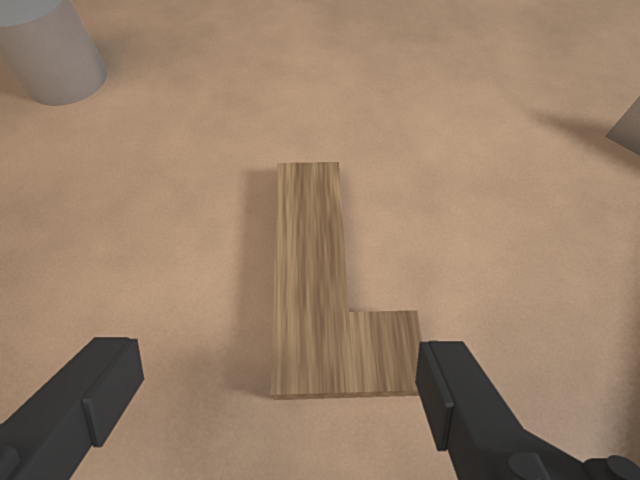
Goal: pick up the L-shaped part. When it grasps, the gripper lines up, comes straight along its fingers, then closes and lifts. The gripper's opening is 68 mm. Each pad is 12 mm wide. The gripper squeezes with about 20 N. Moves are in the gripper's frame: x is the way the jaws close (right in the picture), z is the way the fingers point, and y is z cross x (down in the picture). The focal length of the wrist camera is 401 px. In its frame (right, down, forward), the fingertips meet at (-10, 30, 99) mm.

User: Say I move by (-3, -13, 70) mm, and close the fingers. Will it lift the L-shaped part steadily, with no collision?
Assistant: Yes
